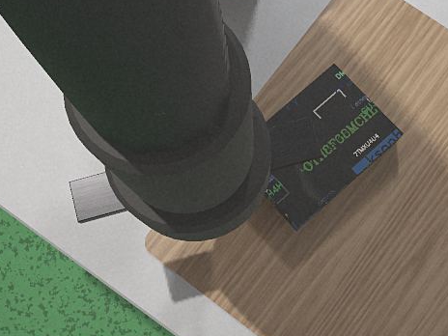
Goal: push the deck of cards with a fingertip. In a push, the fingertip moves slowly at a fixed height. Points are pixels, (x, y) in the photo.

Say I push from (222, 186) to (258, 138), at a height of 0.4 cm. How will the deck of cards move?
It slides, and turns clockwise by about 25° (seen from above).
